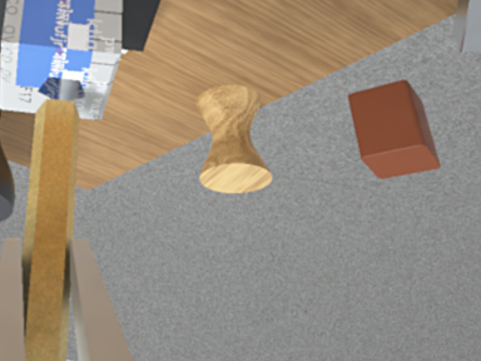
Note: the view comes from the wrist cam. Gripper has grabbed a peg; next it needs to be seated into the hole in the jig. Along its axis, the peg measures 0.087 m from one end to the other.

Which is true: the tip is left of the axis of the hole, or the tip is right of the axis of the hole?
left
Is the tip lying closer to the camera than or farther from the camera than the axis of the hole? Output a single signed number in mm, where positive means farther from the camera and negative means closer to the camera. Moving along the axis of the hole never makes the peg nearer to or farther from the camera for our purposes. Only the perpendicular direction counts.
-0.3
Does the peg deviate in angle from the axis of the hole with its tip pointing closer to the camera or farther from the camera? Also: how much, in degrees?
farther, 0.3°
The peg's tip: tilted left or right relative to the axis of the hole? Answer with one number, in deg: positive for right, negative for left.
0.0
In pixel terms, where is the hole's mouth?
[62, 89]
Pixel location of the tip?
[58, 109]
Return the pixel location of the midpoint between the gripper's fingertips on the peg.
[44, 254]
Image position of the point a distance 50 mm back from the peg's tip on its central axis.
[44, 289]
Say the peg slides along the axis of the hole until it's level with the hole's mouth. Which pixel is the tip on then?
[60, 89]
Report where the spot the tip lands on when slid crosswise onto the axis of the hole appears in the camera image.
[60, 110]
